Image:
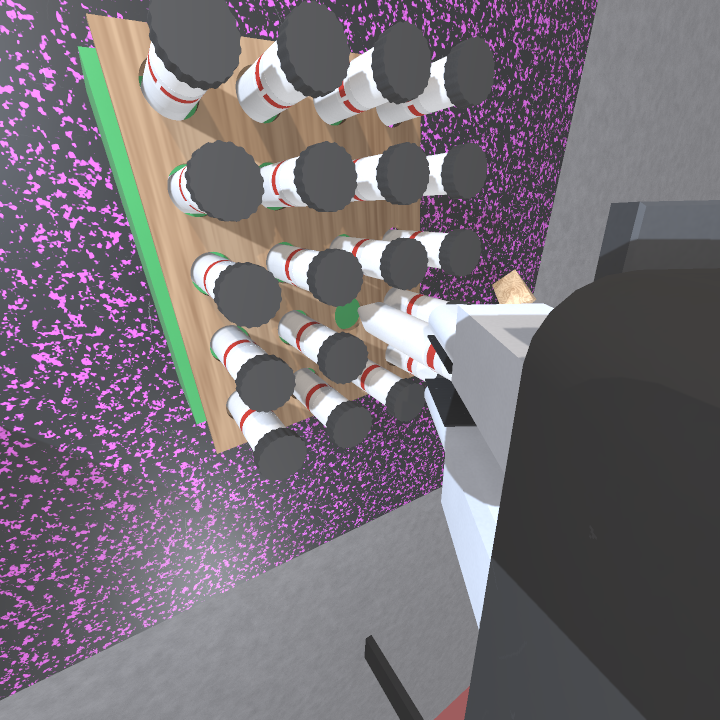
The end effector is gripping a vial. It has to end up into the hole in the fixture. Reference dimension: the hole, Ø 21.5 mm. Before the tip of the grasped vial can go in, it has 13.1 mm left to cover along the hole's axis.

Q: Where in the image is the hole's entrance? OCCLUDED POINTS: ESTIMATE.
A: [349, 314]
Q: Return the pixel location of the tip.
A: [360, 310]
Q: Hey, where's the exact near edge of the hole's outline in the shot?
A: [336, 308]
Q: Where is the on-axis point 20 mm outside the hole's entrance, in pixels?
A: [367, 321]
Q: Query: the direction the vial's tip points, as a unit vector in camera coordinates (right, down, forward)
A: [-0.53, -0.38, 0.76]
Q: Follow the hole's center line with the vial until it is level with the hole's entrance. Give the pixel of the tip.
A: [349, 305]
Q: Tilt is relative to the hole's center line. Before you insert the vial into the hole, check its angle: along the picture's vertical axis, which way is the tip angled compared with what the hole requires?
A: Up
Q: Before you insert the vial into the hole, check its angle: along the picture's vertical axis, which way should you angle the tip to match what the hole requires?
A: Down
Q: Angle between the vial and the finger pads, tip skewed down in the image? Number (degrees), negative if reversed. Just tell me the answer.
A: -4
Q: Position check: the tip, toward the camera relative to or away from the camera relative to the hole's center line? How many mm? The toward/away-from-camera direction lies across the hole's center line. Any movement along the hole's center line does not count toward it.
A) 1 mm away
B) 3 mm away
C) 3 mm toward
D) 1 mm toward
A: C
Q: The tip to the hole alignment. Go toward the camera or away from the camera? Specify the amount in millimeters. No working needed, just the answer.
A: 3 mm away
